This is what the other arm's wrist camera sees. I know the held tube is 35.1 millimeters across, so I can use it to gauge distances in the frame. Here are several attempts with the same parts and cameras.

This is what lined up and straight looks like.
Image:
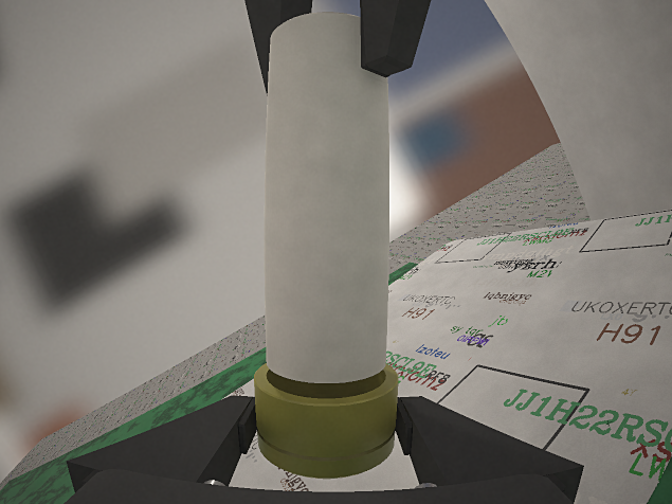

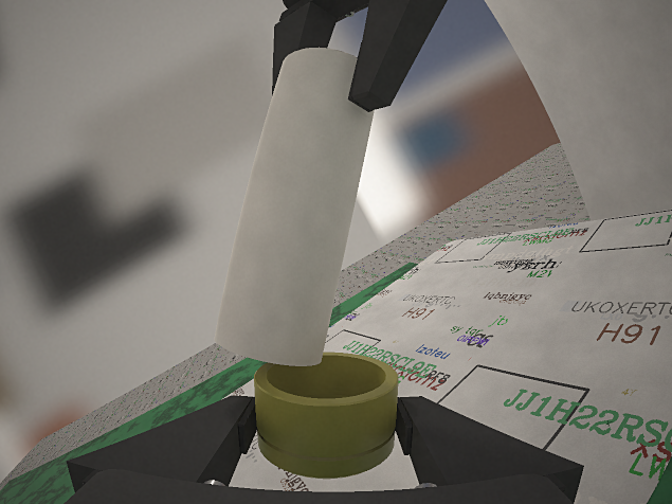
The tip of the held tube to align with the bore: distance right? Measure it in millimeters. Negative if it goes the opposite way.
18
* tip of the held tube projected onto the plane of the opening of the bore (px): (268, 361)

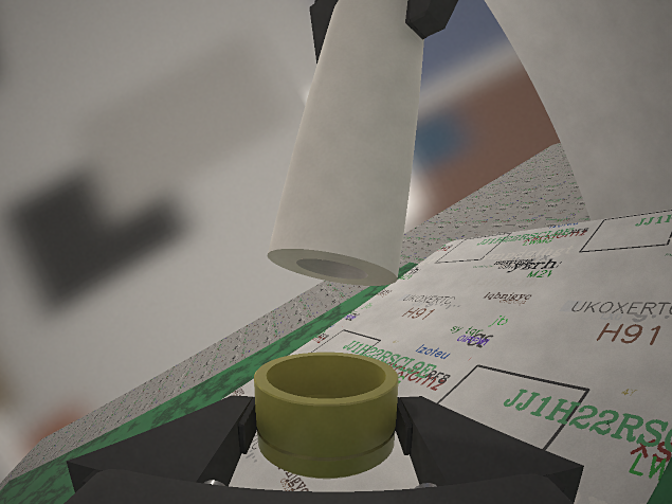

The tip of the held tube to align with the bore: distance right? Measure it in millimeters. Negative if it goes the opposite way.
-1
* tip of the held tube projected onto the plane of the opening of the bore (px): (331, 381)

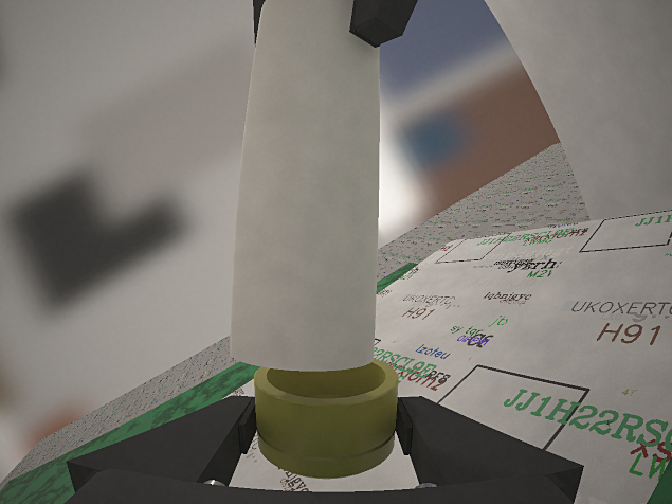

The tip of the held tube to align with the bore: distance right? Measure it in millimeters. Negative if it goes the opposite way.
7
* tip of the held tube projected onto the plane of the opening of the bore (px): (302, 398)

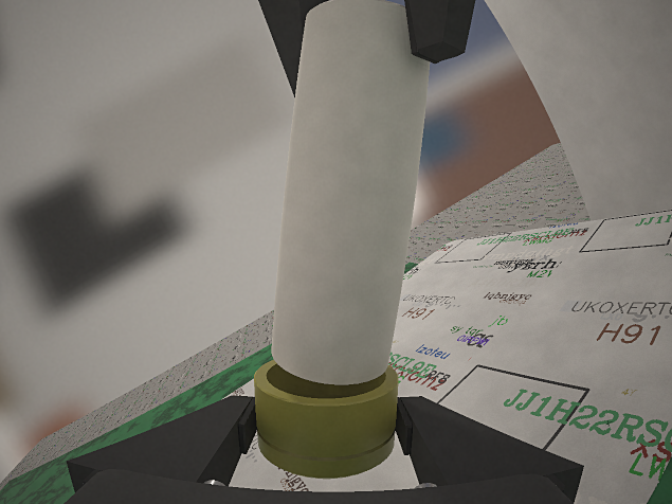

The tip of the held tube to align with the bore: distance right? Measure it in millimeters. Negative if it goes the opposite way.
-1
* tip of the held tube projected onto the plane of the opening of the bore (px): (330, 371)

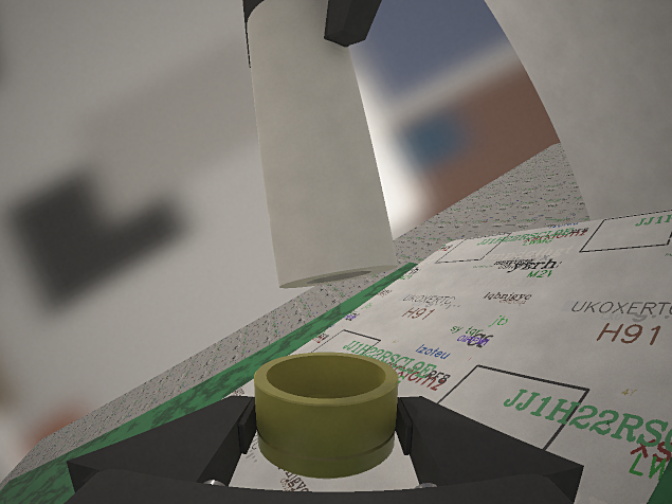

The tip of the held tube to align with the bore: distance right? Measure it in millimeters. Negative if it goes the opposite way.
-4
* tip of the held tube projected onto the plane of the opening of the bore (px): (337, 370)

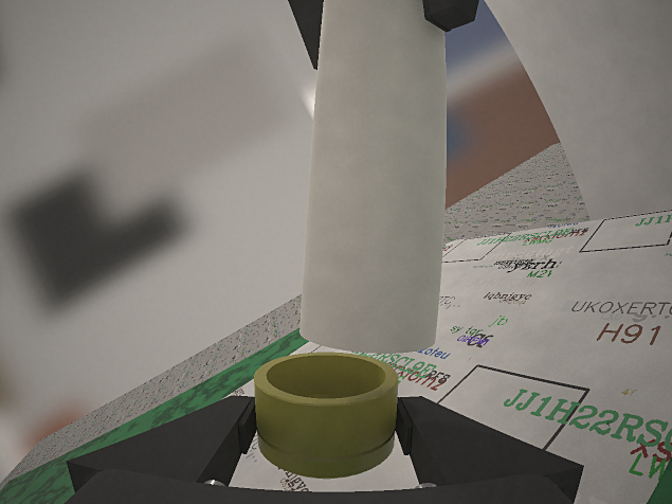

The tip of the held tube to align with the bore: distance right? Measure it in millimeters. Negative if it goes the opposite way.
-11
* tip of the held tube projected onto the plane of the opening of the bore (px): (365, 389)

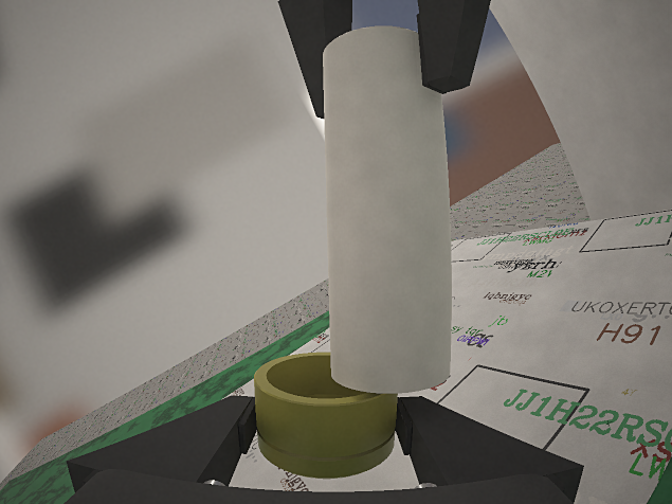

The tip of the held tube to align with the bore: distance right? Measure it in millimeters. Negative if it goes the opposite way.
-19
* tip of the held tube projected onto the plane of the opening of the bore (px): (390, 375)
